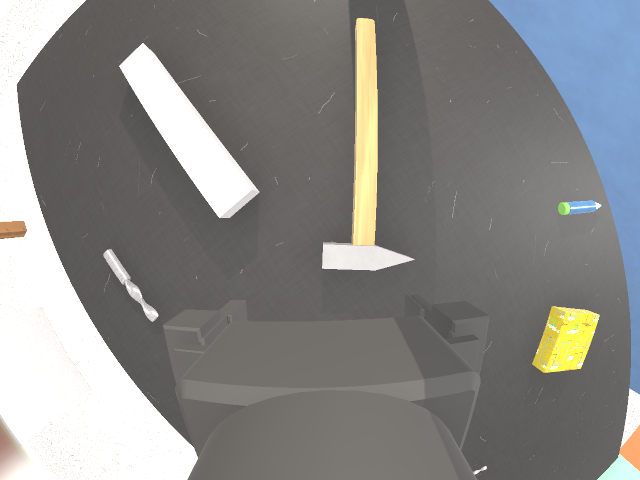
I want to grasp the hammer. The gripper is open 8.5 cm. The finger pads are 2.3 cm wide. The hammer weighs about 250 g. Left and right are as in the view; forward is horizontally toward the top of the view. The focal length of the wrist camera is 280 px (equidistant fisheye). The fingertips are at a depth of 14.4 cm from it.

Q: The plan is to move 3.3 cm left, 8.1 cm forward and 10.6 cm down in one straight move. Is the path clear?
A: No

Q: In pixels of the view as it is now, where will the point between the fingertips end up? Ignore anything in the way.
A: [287, 187]

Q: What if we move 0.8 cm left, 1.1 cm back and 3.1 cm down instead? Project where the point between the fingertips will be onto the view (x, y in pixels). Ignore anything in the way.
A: [313, 318]

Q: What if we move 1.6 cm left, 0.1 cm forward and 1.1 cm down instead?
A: [297, 311]
